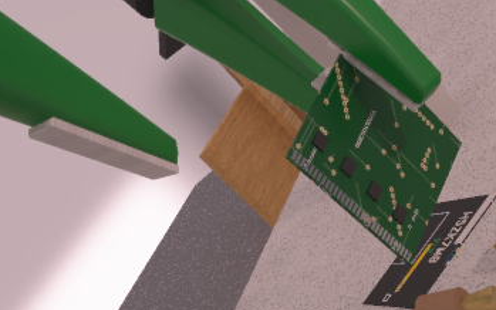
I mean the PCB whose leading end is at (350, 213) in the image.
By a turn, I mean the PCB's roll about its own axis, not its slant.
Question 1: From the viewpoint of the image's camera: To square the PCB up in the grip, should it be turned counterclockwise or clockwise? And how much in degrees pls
counterclockwise, 27.9 degrees
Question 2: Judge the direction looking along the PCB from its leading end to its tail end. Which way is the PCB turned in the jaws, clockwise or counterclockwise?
clockwise
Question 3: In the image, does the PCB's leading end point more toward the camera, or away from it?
toward
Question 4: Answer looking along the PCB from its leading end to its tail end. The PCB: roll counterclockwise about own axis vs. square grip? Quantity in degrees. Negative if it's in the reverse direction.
-27.9
